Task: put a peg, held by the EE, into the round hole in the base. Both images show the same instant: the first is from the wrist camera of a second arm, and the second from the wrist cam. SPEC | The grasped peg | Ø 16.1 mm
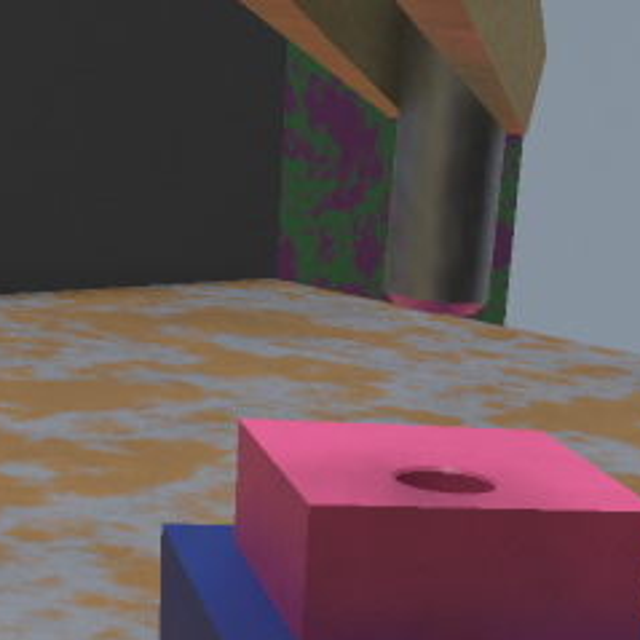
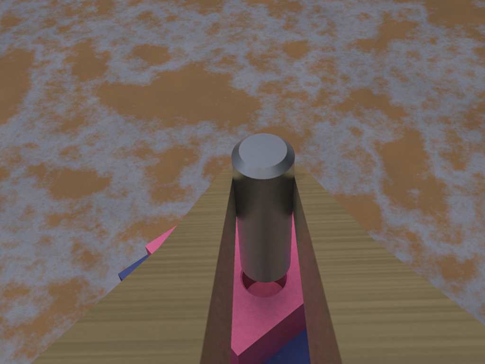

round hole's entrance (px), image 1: (445, 479)
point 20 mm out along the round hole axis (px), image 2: (263, 246)
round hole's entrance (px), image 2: (264, 275)
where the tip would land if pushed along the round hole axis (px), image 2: (267, 307)
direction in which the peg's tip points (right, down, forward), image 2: [0.05, 0.66, 0.75]
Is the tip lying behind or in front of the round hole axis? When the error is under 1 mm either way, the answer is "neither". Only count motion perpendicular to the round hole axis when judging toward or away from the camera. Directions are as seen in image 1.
in front
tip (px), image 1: (434, 308)
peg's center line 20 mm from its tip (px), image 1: (447, 171)
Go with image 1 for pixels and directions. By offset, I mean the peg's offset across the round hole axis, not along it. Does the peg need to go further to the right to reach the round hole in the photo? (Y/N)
Y
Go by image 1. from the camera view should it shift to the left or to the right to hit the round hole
to the right
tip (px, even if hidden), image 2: (265, 264)
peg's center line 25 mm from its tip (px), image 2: (264, 216)
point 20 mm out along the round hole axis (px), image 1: (456, 359)
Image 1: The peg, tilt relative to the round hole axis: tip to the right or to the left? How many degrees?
1° left
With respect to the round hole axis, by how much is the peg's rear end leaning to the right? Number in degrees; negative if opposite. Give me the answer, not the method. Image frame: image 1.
1
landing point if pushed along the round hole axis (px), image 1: (419, 495)
